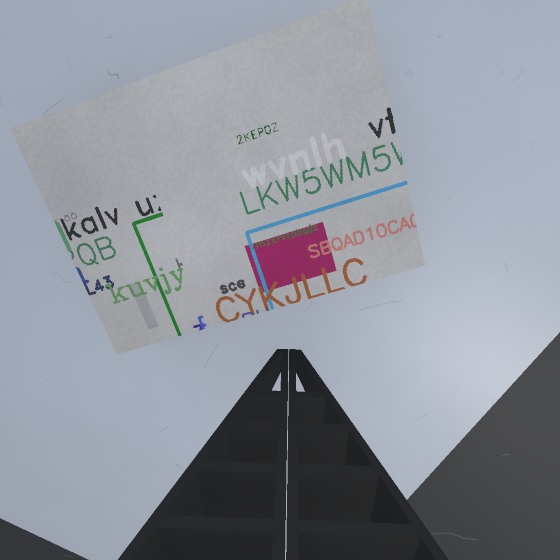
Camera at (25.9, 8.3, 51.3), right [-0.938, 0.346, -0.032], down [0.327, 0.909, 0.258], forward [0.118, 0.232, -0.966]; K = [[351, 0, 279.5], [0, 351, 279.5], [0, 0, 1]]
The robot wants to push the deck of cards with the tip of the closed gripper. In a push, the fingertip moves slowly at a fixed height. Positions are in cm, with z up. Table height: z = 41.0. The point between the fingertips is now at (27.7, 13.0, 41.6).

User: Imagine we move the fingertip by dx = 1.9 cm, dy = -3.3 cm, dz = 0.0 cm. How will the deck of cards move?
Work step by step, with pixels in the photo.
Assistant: The push goes from (288, 358) to (186, 281).
In the photo, it goes mostly left.
The center of mass is at (230, 198).
The push's line passes below the center of mass.
Pushing left, below the center of mass, turns it clockwise.
Answer: It slides, and turns clockwise by about 20° (seen from above).
